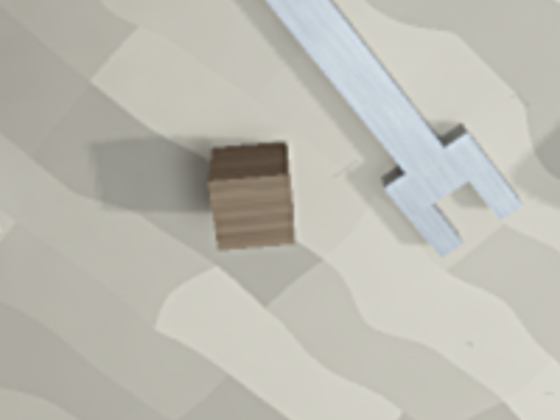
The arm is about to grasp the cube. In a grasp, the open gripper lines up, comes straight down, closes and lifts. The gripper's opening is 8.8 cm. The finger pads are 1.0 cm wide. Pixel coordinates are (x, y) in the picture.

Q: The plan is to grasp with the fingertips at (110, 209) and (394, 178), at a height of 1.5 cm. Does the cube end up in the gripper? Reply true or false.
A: true
